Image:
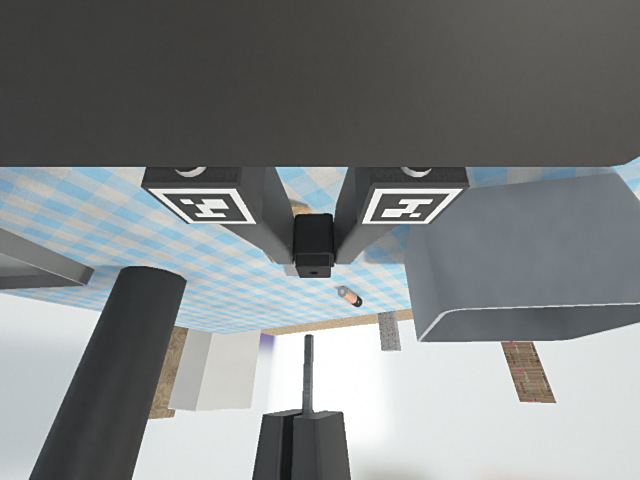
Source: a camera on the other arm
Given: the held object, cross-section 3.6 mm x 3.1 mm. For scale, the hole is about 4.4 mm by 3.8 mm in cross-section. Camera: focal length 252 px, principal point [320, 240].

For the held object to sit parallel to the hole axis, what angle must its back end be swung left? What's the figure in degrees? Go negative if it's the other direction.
0

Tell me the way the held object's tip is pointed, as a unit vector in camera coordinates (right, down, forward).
[0.01, -0.88, 0.48]

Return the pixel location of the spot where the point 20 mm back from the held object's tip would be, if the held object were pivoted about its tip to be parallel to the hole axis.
[307, 399]

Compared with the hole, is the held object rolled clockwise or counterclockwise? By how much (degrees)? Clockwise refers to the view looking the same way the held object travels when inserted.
Unclear from this view: somewhere between 32° clockwise and 15° counterclockwise. I'd look again from closer, or from another side.

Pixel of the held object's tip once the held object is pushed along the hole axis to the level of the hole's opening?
[311, 271]

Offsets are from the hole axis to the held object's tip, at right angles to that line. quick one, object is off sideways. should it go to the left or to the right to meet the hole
to the right

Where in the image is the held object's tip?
[309, 334]

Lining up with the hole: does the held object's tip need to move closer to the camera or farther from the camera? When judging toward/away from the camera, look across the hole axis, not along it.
Farther

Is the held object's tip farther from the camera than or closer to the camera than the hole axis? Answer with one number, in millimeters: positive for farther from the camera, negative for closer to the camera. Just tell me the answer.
-2.2

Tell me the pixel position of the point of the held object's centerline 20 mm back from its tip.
[307, 400]

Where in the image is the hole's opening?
[313, 272]
